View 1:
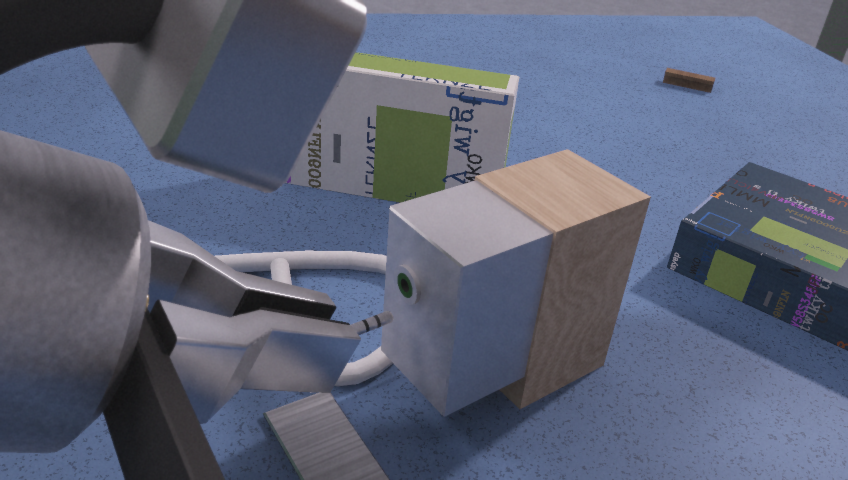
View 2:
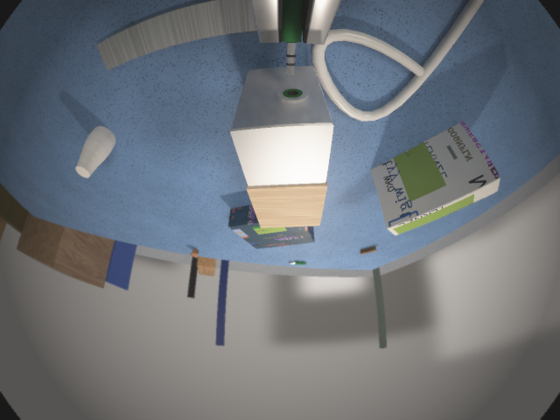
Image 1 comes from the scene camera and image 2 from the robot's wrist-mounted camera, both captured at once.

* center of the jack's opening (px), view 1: (404, 285)
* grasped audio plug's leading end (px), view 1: (391, 315)
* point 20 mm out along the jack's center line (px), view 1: (341, 308)
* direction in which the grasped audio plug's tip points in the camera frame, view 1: [0.86, -0.29, 0.42]
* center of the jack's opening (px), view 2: (292, 93)
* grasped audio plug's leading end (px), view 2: (290, 74)
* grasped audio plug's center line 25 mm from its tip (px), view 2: (292, 13)
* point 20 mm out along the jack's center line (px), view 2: (289, 42)
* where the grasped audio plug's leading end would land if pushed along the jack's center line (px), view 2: (290, 83)
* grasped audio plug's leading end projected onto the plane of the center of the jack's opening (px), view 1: (403, 311)

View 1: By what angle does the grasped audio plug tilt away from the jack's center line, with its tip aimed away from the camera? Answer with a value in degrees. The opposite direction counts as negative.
-7

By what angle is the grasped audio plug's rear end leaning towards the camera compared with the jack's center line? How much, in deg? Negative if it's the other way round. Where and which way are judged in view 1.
-7

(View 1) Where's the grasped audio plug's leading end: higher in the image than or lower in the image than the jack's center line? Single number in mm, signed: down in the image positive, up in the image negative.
6.5

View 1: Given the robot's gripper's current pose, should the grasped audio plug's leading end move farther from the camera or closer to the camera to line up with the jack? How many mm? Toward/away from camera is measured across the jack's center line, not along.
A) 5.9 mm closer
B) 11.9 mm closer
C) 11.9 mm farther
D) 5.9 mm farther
A

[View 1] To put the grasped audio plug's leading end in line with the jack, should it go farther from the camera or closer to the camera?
closer

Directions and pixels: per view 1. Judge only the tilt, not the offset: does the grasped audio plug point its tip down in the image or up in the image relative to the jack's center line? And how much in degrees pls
0°

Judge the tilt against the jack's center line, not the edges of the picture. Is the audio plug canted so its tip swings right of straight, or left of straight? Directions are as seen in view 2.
Left
